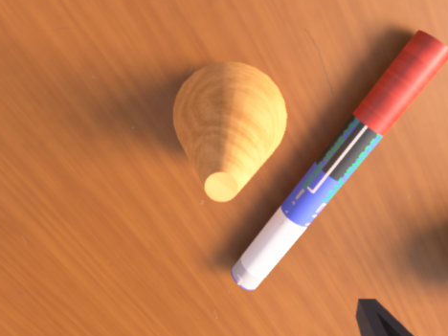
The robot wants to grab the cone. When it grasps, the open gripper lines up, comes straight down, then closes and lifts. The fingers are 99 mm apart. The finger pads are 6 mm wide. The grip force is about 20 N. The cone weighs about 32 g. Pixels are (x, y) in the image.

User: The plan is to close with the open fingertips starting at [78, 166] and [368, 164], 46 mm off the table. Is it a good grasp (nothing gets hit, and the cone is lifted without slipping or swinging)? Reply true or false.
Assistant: true
